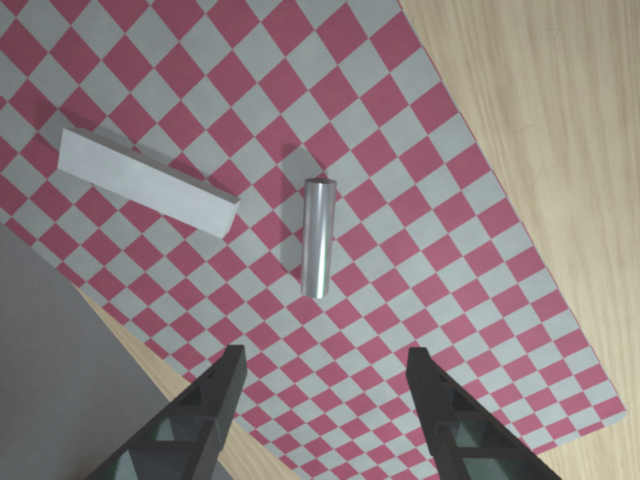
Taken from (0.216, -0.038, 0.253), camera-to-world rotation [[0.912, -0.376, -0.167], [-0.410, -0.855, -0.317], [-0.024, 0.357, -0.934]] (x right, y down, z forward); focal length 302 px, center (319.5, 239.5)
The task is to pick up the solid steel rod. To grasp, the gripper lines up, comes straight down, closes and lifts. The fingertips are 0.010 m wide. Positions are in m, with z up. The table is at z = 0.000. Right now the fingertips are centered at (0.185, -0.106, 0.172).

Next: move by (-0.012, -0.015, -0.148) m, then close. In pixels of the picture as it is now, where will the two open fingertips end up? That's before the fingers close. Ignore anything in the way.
(287, 245) and (353, 246)

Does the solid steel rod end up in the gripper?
No

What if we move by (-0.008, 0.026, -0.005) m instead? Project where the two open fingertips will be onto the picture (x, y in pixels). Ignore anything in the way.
(191, 296) and (354, 298)

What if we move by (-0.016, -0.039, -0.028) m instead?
(271, 386) and (386, 388)

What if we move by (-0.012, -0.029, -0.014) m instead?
(263, 394) and (392, 397)

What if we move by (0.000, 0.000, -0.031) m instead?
(264, 307) and (389, 308)

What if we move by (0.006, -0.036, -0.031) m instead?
(311, 362) and (427, 364)

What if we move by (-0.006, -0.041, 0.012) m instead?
(281, 475) and (437, 479)
